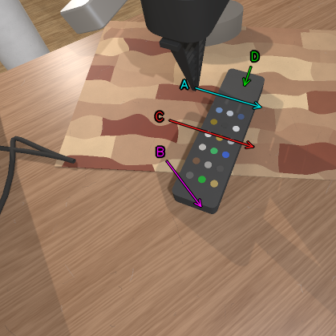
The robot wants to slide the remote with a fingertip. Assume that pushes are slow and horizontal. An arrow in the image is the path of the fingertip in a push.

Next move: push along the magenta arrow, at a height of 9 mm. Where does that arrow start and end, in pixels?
From (166, 161) to (200, 206)

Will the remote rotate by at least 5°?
Yes.
